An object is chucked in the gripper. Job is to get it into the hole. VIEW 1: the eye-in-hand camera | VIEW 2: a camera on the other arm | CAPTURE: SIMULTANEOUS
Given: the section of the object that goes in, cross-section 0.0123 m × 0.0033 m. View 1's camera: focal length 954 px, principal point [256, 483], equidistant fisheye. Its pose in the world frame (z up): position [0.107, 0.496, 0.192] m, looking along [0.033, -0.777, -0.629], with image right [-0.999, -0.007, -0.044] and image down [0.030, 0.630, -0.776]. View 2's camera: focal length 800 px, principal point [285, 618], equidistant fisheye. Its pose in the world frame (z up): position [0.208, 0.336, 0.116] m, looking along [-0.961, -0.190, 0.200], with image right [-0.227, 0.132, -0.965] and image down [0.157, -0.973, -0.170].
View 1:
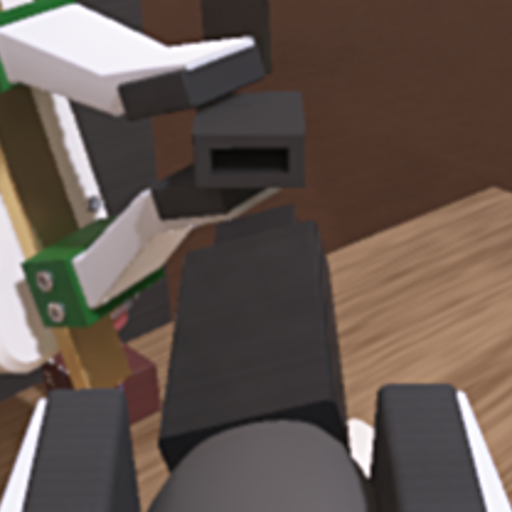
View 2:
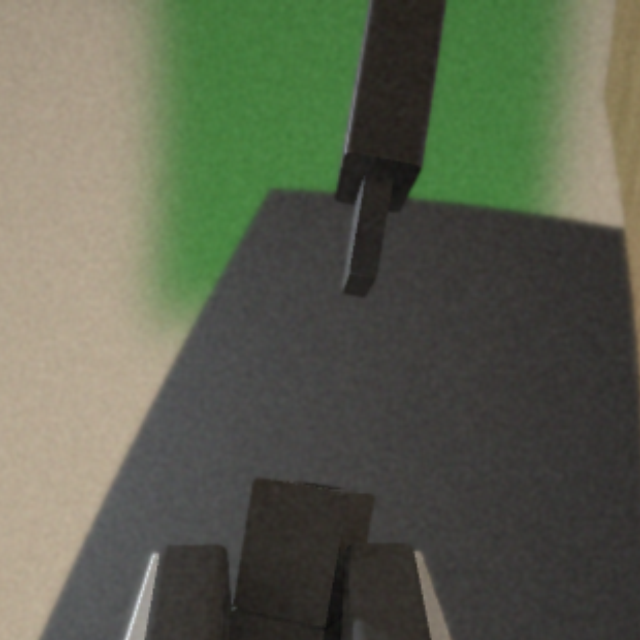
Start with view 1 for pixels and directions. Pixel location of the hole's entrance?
[249, 160]
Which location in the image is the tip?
[257, 221]
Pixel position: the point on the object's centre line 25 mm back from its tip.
[256, 302]
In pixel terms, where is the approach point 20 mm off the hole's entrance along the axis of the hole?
[247, 206]
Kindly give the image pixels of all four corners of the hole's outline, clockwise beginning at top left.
[209, 148], [289, 147], [288, 173], [209, 174]
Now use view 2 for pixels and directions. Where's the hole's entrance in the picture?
[320, 485]
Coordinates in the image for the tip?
[357, 287]
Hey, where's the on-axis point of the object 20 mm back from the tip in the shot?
[381, 143]
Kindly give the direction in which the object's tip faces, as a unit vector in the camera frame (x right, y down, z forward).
[-0.16, 0.97, 0.20]
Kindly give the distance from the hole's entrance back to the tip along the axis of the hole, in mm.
25 mm
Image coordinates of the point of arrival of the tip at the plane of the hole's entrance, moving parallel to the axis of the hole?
[324, 485]
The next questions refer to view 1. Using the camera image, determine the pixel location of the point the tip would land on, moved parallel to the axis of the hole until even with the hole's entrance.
[258, 161]
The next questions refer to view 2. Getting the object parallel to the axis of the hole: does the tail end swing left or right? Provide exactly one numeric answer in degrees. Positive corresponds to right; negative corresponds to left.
0
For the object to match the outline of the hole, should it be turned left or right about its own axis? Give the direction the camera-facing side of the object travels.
Left
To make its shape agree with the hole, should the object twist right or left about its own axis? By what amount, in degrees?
Left, 16°
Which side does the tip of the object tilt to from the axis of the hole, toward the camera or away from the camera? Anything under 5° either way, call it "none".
none
